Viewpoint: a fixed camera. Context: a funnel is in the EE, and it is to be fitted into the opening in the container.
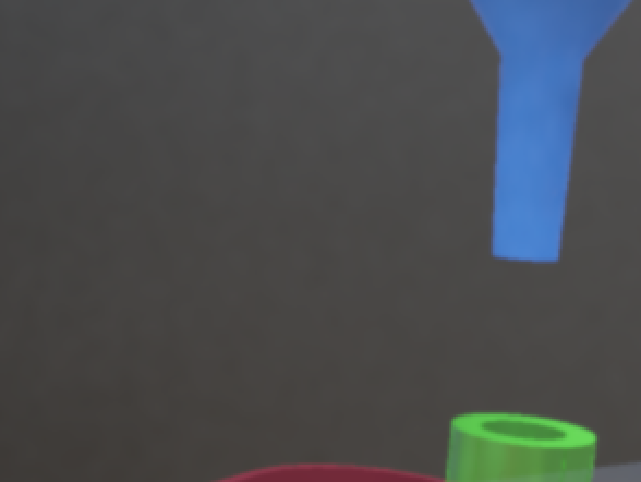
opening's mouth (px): [523, 430]
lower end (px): [524, 257]
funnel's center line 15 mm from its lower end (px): [536, 126]
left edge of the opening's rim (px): [480, 424]
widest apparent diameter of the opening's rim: 88 px
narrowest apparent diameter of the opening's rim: 17 px
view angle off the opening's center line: 79 deg
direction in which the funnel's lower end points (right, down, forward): [-0.07, 0.99, 0.09]
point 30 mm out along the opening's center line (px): [551, 176]
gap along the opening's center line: 21 mm
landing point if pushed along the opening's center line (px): [505, 434]
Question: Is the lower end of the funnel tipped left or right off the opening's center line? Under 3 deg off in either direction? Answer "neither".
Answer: neither
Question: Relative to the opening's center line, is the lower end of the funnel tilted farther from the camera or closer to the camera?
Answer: closer
